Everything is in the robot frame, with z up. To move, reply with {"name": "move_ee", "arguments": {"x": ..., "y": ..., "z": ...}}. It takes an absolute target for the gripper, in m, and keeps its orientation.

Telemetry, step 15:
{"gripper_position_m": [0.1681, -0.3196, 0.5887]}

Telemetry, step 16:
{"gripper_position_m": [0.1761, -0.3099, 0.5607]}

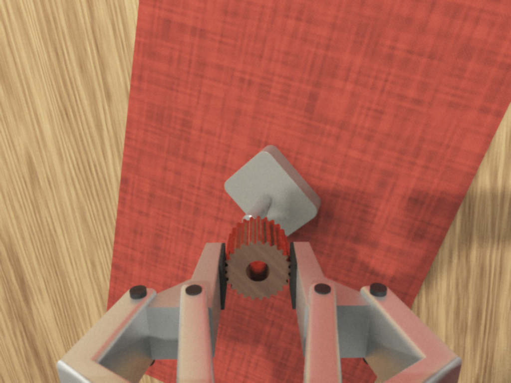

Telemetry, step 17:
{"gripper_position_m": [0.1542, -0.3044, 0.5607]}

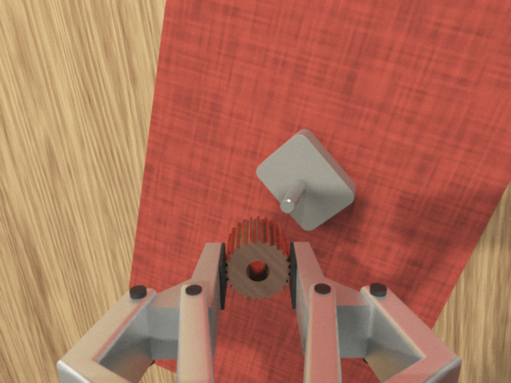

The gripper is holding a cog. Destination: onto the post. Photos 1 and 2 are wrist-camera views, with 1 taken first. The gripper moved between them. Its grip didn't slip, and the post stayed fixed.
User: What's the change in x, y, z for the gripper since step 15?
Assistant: [-0.0139, 0.0152, -0.0280]
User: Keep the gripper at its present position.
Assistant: {"name": "move_ee", "arguments": {"x": 0.1542, "y": -0.3044, "z": 0.5607}}
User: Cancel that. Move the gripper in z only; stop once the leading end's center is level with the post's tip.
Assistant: {"name": "move_ee", "arguments": {"x": 0.1542, "y": -0.3044, "z": 0.5130}}
